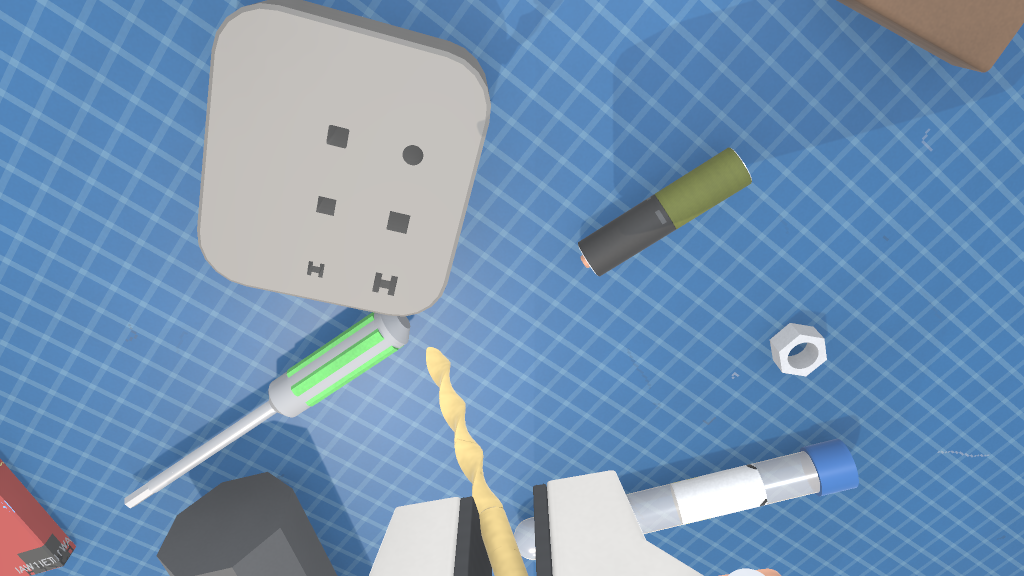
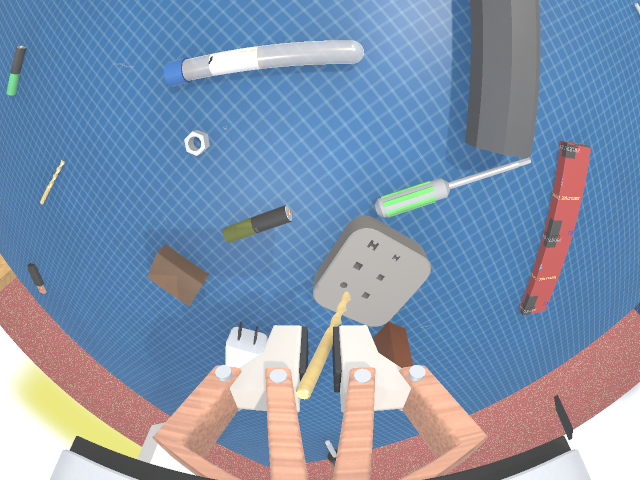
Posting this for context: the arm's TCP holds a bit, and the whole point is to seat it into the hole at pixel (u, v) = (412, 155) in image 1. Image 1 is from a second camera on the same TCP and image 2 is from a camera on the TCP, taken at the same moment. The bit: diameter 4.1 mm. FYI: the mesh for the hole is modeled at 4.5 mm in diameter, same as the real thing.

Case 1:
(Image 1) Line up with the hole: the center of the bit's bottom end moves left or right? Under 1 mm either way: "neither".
Left
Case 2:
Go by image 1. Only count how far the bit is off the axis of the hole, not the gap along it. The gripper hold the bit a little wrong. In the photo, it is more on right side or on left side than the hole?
Right side
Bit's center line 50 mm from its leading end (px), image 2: [316, 365]
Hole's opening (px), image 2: [343, 285]
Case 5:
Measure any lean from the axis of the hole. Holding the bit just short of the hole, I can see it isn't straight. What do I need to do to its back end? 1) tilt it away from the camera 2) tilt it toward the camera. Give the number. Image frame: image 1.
2
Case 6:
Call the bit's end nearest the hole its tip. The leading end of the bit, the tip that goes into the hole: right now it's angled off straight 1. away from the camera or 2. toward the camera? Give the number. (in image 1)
2
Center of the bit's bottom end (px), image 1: [434, 353]
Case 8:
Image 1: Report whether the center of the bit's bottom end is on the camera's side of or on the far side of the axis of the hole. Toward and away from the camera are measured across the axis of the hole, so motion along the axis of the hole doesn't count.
Far side
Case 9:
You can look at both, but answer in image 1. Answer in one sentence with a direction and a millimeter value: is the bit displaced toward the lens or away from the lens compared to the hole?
It is displaced 23 mm away from the lens.
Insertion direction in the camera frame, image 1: [-0.06, -0.44, 0.89]
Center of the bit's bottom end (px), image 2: [347, 295]
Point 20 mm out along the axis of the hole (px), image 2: [343, 306]
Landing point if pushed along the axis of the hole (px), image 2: [346, 249]
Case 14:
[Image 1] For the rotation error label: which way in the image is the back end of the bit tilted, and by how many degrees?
Right, 16°
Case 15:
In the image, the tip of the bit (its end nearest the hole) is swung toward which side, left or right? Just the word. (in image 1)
left
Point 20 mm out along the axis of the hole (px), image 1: [405, 184]
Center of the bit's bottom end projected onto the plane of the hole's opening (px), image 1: [441, 258]
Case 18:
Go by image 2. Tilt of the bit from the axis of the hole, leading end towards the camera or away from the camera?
Away
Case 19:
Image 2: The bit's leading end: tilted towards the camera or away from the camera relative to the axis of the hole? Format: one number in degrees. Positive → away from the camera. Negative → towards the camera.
14
